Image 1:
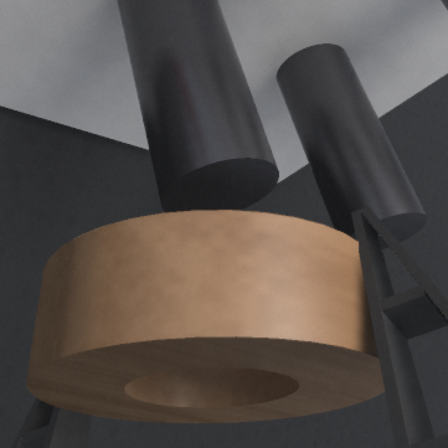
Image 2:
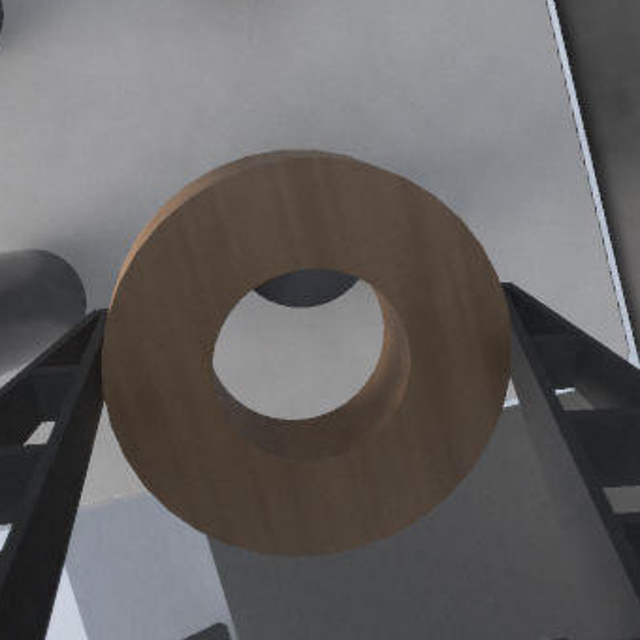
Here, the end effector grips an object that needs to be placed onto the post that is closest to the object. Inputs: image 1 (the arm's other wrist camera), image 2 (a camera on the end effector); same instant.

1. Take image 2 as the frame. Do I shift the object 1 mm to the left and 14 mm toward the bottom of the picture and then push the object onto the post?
No. That move goes the wrong way. Tilt the object's tail end 11° to the left and 7° toward the top of the picture, pivoting on its leading end. Shift the object 1 mm to the left and 14 mm toward the top of the picture. Then slide it straight on.
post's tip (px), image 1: (221, 190)
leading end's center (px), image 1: (210, 282)
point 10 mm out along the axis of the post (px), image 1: (233, 235)
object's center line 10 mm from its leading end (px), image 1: (211, 344)
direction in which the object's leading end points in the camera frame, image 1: [-0.02, -0.77, 0.63]
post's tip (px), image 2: (300, 234)
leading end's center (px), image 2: (296, 335)
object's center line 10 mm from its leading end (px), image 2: (306, 353)
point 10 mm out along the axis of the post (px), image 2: (296, 236)
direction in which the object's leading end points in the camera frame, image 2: [-0.14, -0.23, 0.96]
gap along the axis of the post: 22 mm
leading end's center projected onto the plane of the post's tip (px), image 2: (304, 318)
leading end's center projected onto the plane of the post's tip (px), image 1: (182, 170)
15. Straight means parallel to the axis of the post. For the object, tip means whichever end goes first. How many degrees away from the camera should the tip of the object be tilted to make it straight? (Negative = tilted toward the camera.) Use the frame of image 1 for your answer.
-2°
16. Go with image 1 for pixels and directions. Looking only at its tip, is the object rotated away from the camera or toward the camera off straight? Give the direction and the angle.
Away from the camera, 2°
